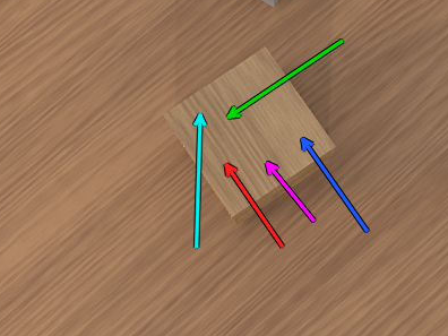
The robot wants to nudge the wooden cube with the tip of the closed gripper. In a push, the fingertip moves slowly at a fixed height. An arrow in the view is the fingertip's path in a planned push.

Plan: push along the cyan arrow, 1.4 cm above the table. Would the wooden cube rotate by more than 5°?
Yes.
